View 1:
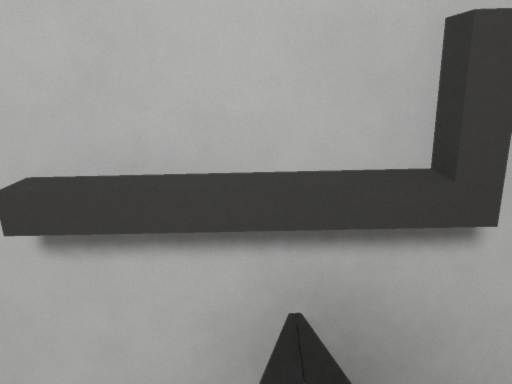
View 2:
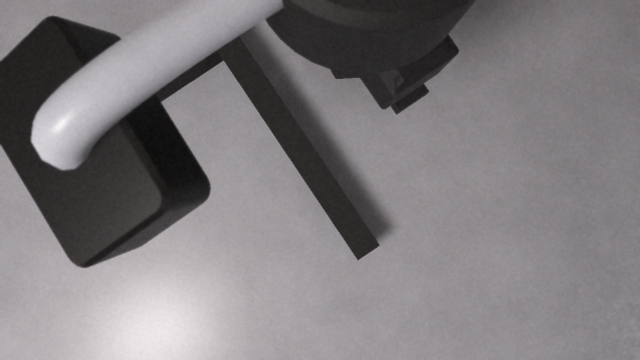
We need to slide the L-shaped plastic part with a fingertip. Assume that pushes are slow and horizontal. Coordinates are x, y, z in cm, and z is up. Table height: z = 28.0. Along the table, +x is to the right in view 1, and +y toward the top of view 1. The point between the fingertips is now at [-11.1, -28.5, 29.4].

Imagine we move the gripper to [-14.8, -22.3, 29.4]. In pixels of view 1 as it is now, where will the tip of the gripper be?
[189, 156]

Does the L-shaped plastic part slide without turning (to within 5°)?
No
